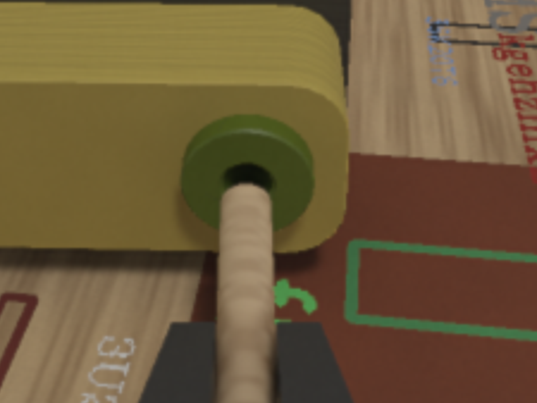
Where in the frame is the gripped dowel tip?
(245, 203)
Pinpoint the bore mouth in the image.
(247, 185)
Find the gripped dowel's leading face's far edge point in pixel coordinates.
(244, 222)
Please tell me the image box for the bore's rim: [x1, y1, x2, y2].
[222, 165, 272, 205]
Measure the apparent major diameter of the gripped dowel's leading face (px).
50 px
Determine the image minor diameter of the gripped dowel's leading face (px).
38 px
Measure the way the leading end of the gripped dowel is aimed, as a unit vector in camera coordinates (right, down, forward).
[0.00, -0.48, 0.88]
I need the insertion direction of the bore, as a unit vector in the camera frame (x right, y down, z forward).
[0.03, -0.46, 0.89]
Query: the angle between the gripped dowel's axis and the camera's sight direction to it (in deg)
42 deg
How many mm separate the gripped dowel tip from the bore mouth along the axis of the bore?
6.9 mm
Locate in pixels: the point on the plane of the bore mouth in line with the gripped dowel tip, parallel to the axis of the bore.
(247, 174)
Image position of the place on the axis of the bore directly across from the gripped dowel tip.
(245, 215)
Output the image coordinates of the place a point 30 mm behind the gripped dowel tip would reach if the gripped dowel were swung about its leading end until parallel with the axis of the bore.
(237, 369)
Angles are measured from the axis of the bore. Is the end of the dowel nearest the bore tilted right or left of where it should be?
left
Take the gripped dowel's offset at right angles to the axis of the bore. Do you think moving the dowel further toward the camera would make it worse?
Yes
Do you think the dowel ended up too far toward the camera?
Yes
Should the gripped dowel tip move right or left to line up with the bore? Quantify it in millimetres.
Right, 0.1 mm
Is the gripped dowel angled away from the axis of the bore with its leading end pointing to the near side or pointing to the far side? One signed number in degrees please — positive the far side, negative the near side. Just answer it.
-2
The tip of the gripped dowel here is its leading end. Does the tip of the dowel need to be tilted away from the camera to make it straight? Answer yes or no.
yes
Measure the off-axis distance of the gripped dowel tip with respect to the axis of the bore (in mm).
2.2 mm
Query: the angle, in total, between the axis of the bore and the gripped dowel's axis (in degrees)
3 deg
